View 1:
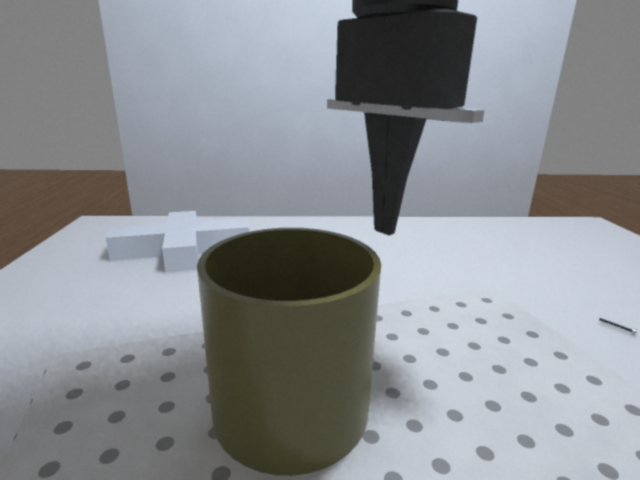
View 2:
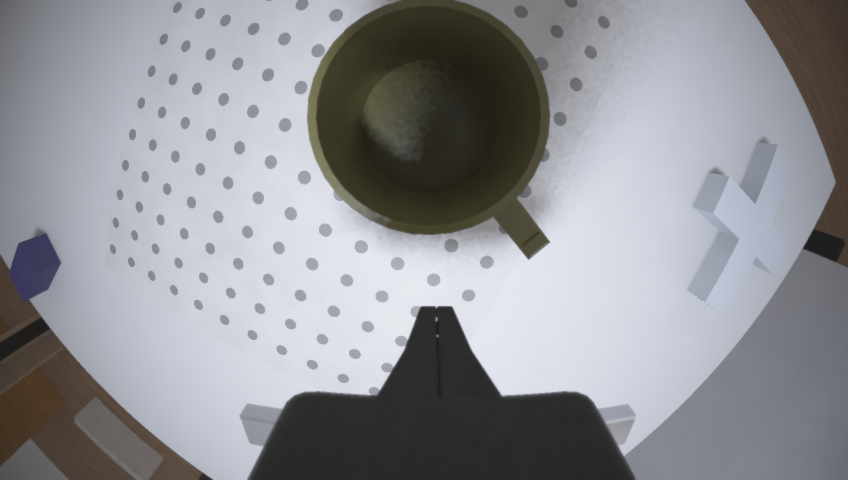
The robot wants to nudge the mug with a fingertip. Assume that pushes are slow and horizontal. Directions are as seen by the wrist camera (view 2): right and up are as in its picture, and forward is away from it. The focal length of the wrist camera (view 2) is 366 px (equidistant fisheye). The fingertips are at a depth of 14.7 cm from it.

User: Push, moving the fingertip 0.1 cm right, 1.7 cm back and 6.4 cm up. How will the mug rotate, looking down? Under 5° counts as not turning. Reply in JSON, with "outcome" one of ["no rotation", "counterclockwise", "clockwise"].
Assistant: {"outcome": "no rotation"}

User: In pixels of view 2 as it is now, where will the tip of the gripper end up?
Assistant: (440, 143)

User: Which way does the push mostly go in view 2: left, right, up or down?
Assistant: up

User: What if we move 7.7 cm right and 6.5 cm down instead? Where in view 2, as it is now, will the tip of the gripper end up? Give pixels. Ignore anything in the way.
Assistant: (594, 433)

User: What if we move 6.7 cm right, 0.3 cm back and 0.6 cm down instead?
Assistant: (591, 320)

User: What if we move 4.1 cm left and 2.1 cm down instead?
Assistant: (339, 357)

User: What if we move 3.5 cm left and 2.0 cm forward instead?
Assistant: (359, 301)

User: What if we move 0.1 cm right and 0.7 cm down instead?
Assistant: (439, 326)

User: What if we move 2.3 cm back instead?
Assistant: (438, 322)

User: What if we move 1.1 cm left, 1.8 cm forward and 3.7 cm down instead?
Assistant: (410, 378)

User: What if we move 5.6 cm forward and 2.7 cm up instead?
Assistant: (433, 242)
